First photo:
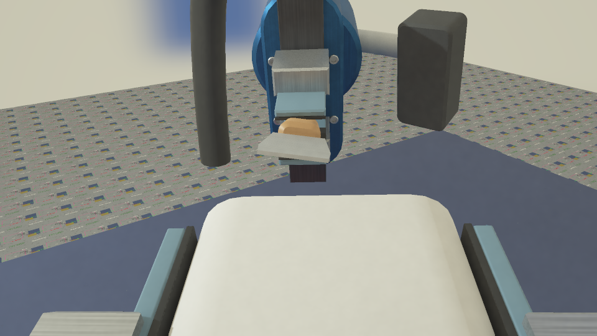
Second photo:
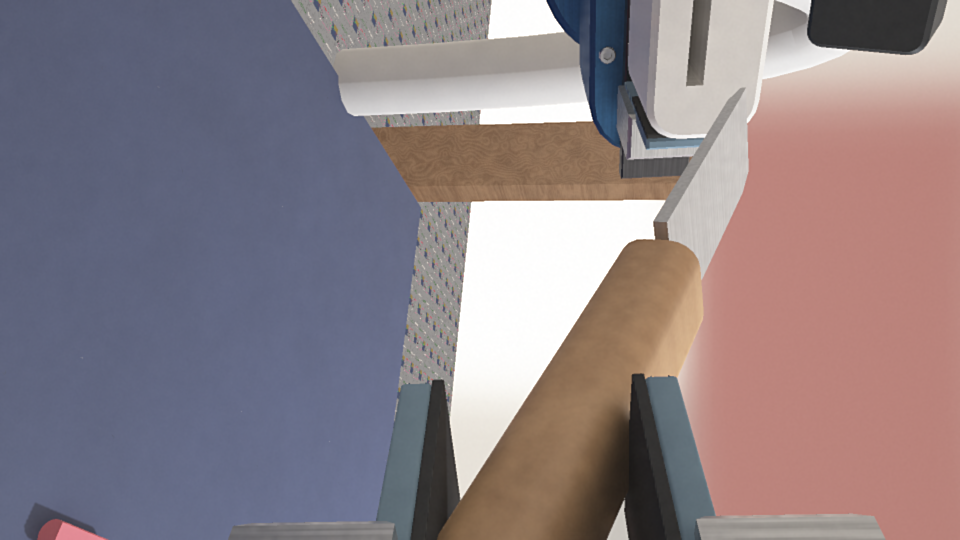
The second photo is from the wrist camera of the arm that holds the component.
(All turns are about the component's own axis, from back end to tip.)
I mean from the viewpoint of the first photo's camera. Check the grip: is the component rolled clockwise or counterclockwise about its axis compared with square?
Clockwise
